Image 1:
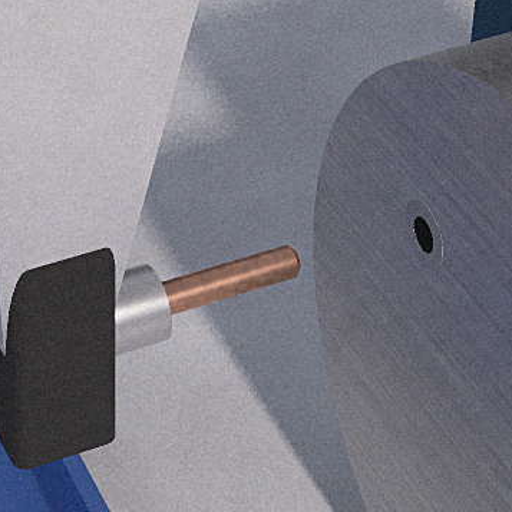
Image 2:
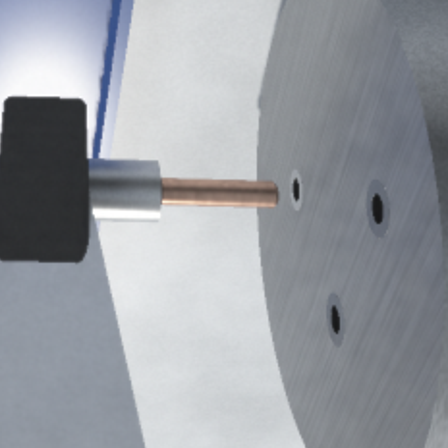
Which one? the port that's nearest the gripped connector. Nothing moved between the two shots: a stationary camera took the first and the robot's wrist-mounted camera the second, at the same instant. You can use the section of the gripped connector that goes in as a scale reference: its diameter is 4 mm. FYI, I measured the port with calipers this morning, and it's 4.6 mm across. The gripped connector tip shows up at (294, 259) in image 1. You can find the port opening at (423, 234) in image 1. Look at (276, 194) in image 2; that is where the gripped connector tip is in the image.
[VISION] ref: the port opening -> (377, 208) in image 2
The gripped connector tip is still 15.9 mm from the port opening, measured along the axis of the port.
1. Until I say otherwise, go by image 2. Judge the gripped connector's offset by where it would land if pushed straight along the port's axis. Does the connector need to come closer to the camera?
No.
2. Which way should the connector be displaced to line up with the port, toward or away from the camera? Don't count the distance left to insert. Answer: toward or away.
away
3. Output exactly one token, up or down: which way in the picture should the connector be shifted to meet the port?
down
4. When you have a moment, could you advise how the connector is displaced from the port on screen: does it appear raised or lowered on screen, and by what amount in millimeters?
Raised, 1.7 mm
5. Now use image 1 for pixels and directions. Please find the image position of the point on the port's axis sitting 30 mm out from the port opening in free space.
(195, 304)
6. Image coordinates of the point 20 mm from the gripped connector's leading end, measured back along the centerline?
(139, 306)
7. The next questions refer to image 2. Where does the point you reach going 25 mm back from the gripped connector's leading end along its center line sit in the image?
(110, 189)
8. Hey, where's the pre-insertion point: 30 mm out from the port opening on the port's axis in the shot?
(181, 203)
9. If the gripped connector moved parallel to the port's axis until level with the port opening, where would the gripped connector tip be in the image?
(381, 197)
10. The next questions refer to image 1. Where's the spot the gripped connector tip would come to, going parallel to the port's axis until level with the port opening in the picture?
(413, 224)
